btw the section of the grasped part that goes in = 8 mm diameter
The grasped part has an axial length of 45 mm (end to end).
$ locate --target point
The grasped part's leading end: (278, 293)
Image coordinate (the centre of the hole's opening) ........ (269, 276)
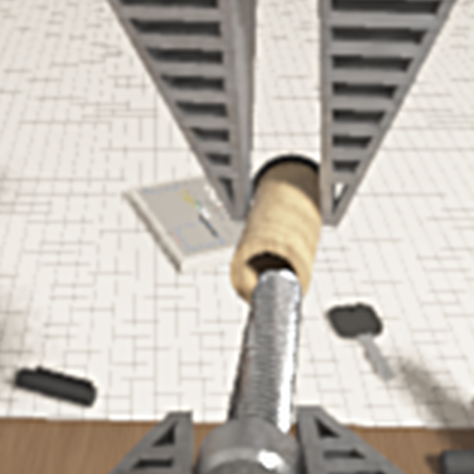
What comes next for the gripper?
Swing the grasped part's tail end 3 degrees to the left and 3 degrees further from the camera, pivoting on its leading end. Move the grasped part 2 mm to the left. Then slide it straight in.
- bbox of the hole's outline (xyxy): [242, 251, 297, 300]
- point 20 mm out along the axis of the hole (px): (247, 351)
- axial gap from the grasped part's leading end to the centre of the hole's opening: 5 mm
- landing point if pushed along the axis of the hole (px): (282, 277)
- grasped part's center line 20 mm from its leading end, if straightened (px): (256, 373)
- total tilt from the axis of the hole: 5 degrees
